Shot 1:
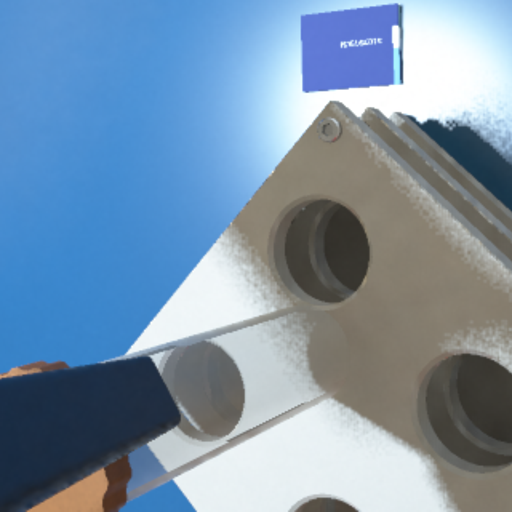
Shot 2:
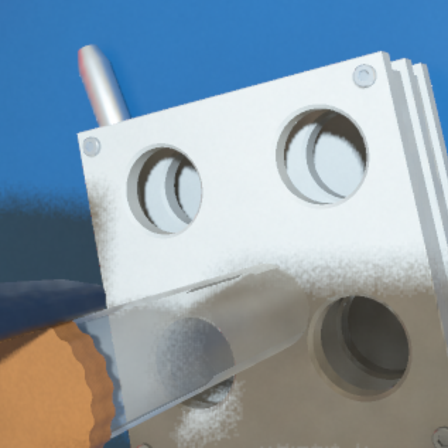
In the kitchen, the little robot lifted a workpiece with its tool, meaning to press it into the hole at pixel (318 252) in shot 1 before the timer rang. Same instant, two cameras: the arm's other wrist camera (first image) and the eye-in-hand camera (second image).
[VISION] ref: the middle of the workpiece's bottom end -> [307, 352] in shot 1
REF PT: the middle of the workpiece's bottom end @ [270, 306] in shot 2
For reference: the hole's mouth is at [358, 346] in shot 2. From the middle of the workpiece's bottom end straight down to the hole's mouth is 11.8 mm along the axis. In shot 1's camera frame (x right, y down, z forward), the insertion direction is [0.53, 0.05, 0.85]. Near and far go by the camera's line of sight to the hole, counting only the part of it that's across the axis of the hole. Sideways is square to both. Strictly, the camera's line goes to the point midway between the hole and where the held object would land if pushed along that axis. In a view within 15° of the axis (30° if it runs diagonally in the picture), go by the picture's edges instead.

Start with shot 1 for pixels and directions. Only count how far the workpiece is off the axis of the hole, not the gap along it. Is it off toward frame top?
No
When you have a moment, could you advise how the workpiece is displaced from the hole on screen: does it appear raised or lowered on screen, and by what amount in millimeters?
Lowered, 22.8 mm
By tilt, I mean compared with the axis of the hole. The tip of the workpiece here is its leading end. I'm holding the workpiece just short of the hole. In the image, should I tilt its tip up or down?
Down
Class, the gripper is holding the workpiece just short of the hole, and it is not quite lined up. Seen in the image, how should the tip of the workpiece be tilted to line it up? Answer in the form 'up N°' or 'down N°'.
down 2°
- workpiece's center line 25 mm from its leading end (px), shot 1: [257, 372]
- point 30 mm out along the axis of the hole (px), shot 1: [259, 259]
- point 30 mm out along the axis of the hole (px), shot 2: [318, 373]
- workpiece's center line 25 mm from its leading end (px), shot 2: [226, 323]
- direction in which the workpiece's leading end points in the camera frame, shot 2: [0.51, 0.03, 0.86]
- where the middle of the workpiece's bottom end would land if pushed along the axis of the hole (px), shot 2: [287, 298]
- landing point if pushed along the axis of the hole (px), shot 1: [328, 345]
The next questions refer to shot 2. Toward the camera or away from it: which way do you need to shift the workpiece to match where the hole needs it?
Toward
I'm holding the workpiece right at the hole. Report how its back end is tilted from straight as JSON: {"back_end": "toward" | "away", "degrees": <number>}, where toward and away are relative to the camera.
{"back_end": "away", "degrees": 2}
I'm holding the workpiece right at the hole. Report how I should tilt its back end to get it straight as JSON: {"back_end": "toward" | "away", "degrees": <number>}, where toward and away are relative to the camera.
{"back_end": "toward", "degrees": 2}
